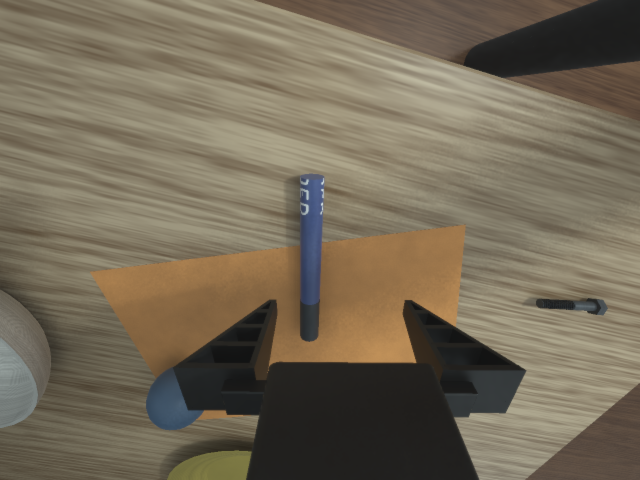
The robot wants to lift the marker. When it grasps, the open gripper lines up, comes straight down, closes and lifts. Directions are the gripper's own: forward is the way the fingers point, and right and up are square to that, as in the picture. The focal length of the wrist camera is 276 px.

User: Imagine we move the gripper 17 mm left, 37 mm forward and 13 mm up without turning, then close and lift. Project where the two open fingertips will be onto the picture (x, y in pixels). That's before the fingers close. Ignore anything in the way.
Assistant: [259, 255] and [367, 256]

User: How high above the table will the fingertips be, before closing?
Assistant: 22 mm

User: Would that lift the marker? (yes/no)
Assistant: no
